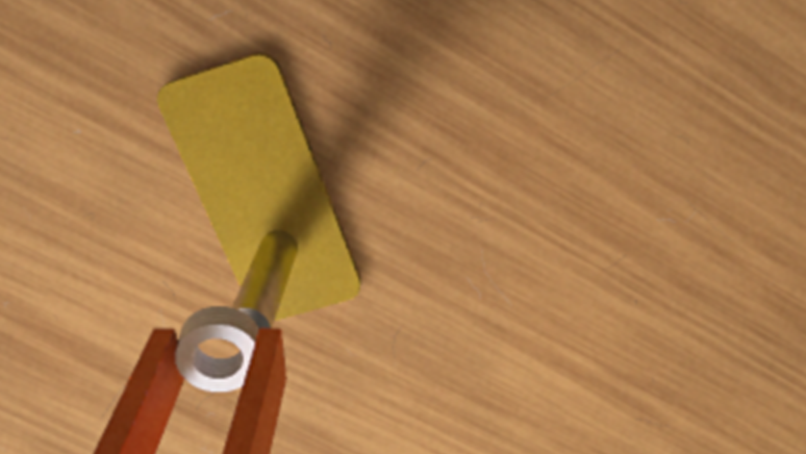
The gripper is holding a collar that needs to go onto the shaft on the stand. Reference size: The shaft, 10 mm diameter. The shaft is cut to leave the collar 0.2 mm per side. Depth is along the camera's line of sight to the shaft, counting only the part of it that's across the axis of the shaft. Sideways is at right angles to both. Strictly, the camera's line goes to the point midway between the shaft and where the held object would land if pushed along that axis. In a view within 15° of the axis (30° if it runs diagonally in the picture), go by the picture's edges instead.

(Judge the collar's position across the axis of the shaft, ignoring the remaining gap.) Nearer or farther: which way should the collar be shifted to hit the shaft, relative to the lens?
Nearer
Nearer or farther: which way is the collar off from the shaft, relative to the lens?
Farther
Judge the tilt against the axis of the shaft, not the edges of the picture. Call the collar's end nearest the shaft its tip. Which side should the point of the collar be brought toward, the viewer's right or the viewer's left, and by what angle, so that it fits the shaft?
The viewer's right, 9.1°
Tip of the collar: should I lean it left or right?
Right.
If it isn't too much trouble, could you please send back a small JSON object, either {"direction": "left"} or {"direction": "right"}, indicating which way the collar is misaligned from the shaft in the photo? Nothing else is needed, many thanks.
{"direction": "left"}
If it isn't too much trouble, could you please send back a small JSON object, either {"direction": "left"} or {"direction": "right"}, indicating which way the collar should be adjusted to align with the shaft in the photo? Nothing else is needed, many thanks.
{"direction": "right"}
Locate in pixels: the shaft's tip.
[247, 328]
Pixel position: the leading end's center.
[220, 338]
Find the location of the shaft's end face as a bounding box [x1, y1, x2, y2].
[224, 308, 270, 348]
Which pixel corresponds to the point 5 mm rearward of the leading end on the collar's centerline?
[218, 352]
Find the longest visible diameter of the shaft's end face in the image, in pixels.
47
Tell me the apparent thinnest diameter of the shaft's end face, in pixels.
39
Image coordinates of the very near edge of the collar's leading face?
[233, 307]
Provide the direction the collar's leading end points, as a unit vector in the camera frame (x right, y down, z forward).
[-0.13, -0.52, 0.85]
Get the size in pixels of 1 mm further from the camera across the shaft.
4.0
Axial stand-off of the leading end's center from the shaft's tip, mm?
3.7 mm
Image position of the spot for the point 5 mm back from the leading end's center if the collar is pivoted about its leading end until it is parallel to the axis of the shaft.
[215, 350]
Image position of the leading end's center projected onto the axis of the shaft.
[244, 336]
